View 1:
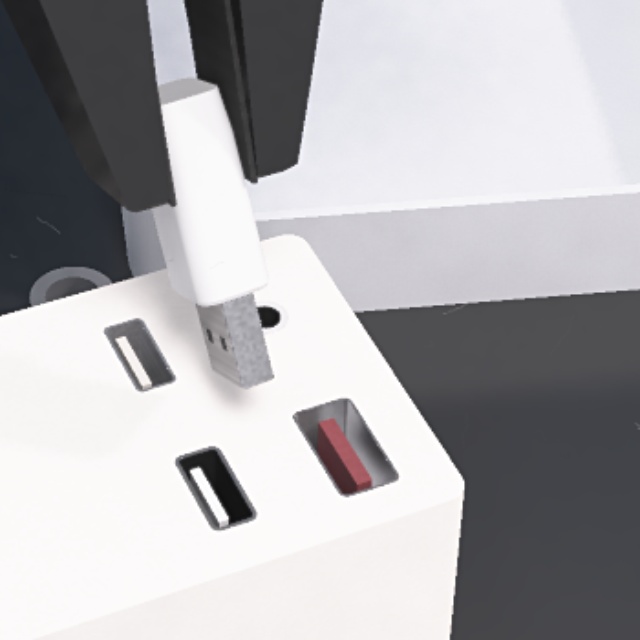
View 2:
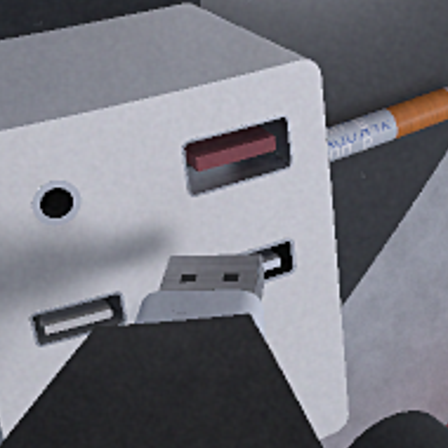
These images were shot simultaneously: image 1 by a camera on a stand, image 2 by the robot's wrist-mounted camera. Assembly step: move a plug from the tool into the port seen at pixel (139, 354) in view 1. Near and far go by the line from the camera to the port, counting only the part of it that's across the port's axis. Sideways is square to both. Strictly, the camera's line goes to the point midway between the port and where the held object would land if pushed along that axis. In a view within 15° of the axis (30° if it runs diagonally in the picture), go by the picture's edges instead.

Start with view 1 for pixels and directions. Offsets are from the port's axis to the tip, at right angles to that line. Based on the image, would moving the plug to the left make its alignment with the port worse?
No
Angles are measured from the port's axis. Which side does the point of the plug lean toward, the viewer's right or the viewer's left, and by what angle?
The viewer's right, 14°
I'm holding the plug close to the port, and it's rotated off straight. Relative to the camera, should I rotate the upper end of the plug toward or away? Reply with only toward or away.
toward
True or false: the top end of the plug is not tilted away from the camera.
False
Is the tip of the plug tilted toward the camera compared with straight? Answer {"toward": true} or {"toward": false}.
{"toward": true}
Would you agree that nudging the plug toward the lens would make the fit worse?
Yes
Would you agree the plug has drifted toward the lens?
Yes
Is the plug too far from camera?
No
